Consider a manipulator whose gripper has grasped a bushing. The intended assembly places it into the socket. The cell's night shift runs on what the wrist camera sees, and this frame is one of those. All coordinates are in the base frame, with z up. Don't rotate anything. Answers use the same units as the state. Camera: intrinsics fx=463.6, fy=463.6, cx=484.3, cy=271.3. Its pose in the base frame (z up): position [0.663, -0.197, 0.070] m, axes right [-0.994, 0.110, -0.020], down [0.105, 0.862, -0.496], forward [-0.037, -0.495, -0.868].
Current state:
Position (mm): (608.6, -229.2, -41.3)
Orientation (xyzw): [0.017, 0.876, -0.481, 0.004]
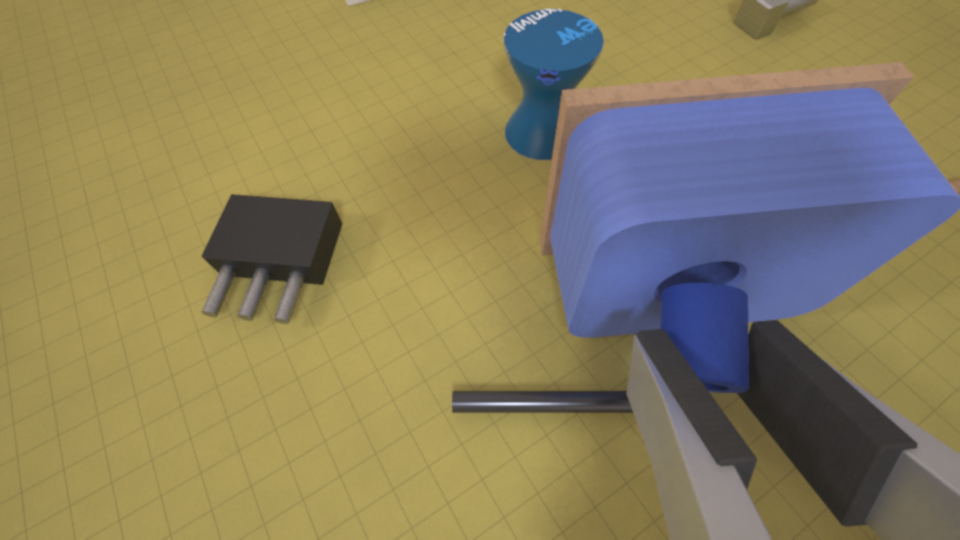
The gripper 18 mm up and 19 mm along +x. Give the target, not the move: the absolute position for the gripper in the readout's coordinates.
(627.6, -229.2, -23.3)
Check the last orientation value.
[0.017, 0.876, -0.481, 0.004]
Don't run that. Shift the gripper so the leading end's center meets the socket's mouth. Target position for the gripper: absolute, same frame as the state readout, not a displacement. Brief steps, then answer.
Now at (608.6, -229.2, -41.3)
Move by (-0.1, -3.4, -0.1)
x: 608.6 - 0.1 = 608.5
y: -229.2 - 3.4 = -232.6
z: -41.3 - 0.1 = -41.4
=> (608.5, -232.6, -41.4)
